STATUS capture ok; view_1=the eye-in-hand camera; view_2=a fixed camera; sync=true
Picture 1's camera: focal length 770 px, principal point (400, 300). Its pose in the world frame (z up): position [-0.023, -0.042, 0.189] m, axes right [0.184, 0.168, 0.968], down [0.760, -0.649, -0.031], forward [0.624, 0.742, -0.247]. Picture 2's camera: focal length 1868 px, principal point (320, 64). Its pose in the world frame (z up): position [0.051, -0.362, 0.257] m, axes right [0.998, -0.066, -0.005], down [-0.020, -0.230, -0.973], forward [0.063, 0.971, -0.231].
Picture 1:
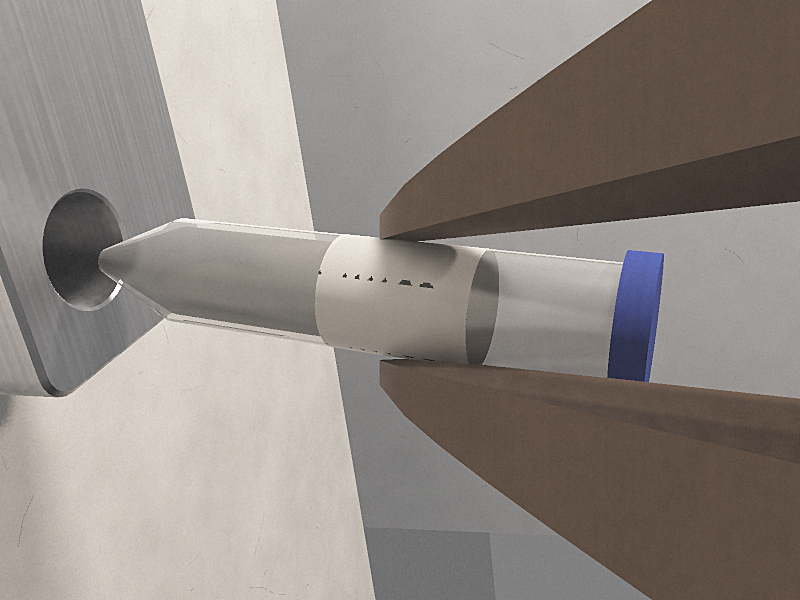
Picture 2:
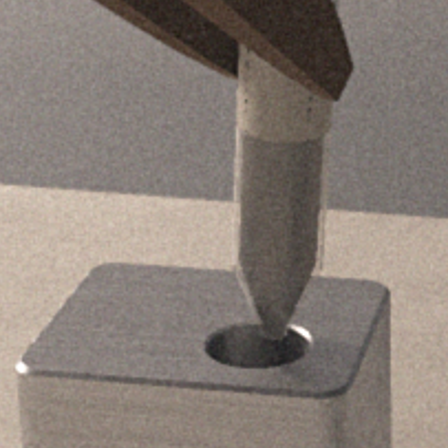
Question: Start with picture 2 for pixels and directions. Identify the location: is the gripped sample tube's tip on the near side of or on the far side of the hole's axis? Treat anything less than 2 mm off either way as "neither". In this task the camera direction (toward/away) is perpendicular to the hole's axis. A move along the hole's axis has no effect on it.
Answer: neither

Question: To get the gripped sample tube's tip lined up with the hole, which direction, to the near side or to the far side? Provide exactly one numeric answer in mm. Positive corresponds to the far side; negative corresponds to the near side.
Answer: -1.5

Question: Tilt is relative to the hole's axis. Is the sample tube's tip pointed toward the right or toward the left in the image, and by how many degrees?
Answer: Toward the left, 4°

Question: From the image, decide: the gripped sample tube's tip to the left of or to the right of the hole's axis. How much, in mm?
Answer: Right, 4.1 mm

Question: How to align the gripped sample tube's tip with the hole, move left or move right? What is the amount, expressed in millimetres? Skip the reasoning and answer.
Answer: Left, 4.1 mm

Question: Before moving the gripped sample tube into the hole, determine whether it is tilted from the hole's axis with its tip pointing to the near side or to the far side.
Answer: Far side

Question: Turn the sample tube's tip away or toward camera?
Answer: toward
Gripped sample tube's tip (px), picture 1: (107, 260)
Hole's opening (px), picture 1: (88, 250)
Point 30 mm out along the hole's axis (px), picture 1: (204, 247)
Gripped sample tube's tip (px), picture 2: (274, 333)
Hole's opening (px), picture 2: (258, 343)
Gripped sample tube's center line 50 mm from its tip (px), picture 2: (282, 157)
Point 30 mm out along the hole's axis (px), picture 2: (254, 234)
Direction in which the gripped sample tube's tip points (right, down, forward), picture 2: [-0.05, 0.91, 0.40]
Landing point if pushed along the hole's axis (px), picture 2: (274, 340)
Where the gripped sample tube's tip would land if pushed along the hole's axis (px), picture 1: (99, 260)
